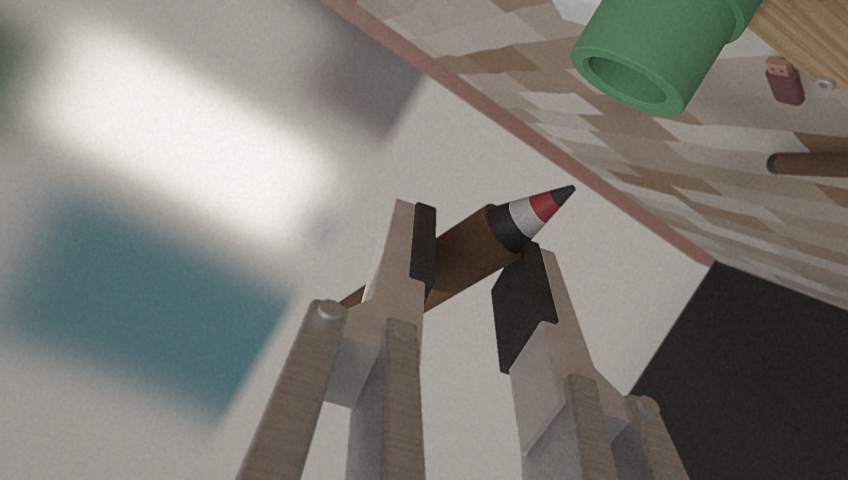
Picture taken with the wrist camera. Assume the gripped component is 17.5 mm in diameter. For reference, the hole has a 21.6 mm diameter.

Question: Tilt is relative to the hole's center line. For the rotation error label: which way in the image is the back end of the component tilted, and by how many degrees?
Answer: Left, 26°

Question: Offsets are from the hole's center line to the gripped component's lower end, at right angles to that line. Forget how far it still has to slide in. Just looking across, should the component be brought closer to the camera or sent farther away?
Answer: closer

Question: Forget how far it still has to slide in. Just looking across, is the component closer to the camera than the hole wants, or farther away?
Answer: farther away

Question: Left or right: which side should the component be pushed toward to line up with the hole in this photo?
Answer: left

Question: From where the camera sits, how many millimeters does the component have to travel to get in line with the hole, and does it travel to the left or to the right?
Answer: 3.0 mm, to the left

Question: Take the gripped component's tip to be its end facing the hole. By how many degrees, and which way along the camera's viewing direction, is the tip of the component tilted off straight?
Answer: 24° toward the camera
